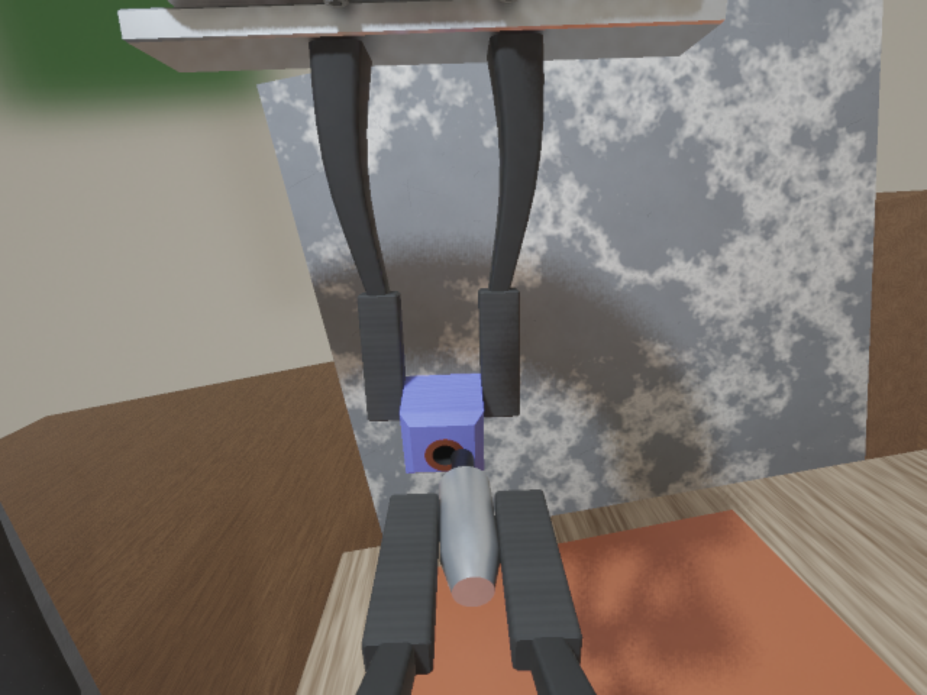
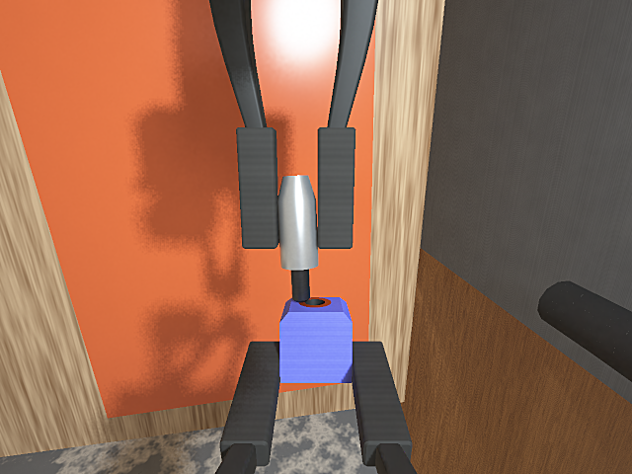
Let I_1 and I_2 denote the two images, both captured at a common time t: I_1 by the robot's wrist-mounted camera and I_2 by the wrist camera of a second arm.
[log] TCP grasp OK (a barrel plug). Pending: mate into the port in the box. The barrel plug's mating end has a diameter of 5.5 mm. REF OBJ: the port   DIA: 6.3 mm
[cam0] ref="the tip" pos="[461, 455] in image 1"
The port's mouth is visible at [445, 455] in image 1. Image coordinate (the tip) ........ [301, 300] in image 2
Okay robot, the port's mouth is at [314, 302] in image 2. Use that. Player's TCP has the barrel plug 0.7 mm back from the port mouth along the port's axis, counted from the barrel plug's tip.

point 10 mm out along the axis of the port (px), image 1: [444, 484]
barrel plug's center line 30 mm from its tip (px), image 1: [470, 557]
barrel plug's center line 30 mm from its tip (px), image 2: [296, 201]
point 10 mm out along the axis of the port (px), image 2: [314, 270]
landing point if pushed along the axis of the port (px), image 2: [301, 302]
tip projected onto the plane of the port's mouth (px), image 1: [461, 454]
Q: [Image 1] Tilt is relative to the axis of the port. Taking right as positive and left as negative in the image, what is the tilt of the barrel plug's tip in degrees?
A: -2°
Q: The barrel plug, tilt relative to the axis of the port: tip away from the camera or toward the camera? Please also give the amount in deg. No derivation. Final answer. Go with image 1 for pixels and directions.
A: away, 3 degrees
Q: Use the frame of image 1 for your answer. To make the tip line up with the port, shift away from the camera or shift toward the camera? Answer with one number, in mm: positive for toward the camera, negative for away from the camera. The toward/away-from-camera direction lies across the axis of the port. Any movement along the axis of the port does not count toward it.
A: 0
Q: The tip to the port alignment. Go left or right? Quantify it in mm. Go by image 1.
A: left, 4 mm
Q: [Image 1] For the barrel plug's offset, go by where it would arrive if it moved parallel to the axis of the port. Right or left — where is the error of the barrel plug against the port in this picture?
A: Right
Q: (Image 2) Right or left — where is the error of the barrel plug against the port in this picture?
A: Left
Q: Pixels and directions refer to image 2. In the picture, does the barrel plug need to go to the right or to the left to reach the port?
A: It needs to go to the right.
